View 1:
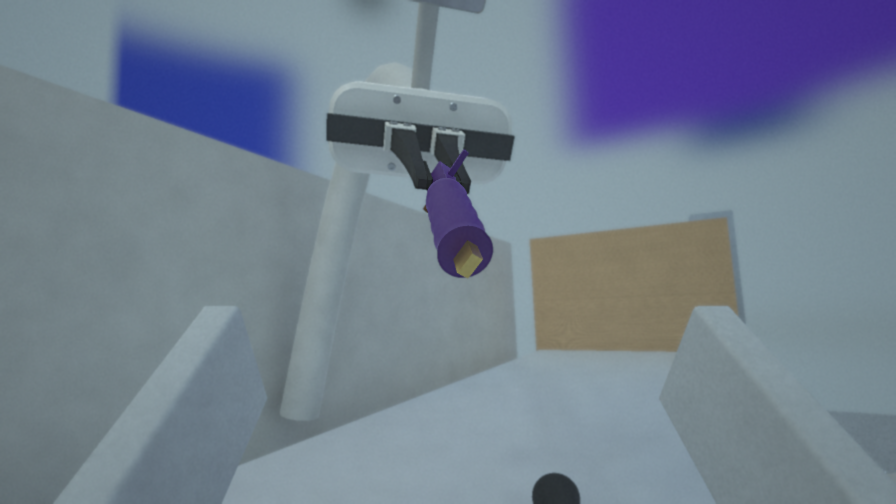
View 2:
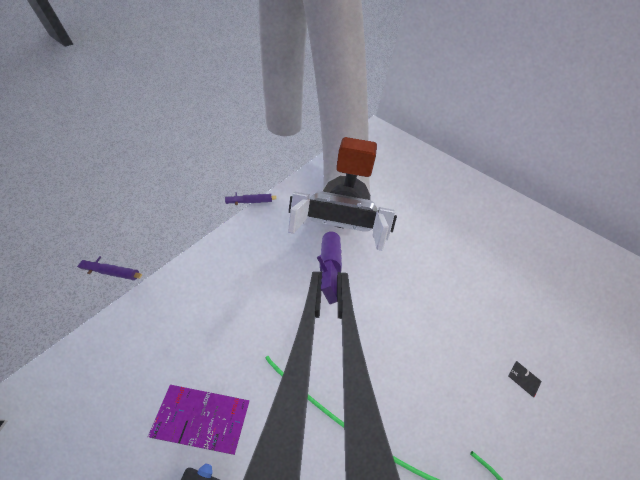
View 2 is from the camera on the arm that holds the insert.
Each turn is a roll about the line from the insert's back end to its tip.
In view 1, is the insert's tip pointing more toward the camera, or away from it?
toward
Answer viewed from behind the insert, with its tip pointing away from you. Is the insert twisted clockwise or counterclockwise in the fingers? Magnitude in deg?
26.6 deg counterclockwise
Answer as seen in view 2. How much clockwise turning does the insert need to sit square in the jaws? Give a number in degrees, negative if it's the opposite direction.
26.6
